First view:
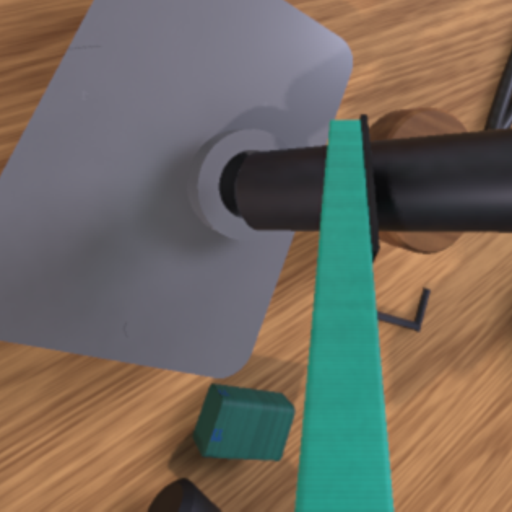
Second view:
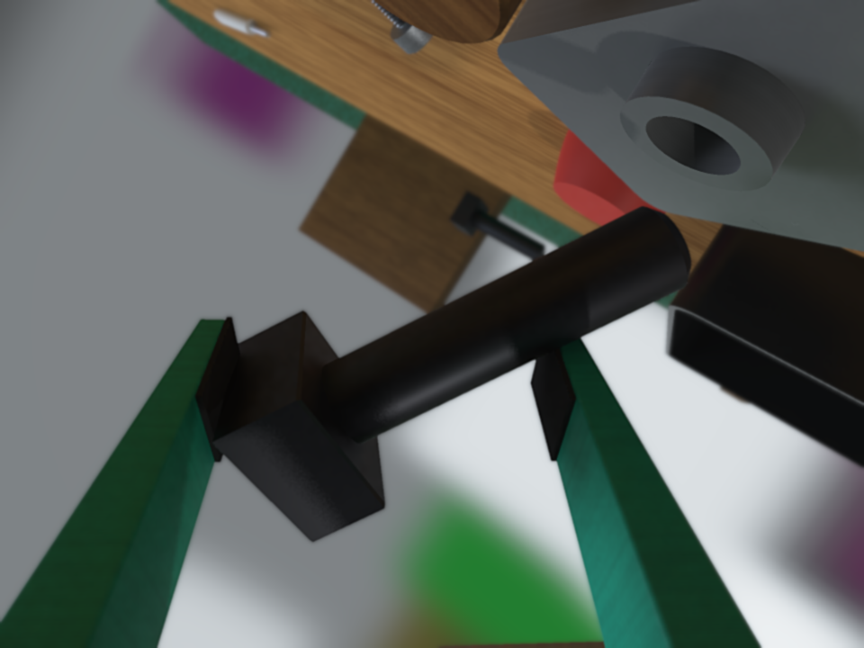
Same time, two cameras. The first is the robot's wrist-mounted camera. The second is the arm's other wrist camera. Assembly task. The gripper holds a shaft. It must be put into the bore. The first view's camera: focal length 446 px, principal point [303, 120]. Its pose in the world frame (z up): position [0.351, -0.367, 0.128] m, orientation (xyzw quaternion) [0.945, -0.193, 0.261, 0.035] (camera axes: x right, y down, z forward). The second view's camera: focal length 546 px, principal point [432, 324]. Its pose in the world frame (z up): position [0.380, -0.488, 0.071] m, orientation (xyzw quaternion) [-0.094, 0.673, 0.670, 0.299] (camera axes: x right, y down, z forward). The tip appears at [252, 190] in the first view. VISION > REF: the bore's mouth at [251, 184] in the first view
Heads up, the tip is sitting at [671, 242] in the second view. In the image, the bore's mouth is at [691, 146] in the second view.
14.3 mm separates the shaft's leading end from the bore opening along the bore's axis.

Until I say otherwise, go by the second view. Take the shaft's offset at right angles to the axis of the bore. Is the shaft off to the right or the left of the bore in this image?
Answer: The right

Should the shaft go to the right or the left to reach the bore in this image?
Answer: The left

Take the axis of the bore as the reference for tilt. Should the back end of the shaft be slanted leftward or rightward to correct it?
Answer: It should be slanted rightward.

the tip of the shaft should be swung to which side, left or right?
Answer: left

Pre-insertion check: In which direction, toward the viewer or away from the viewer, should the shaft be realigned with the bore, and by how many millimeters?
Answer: Toward the viewer, 2.6 mm

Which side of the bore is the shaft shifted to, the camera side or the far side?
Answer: The far side, 2.6 mm.
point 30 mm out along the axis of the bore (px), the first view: [320, 199]
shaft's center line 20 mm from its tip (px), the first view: [343, 186]
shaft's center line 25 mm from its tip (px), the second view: [535, 309]
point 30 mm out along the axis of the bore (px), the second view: [590, 302]
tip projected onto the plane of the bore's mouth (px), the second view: [720, 168]
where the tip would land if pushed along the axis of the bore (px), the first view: [226, 184]
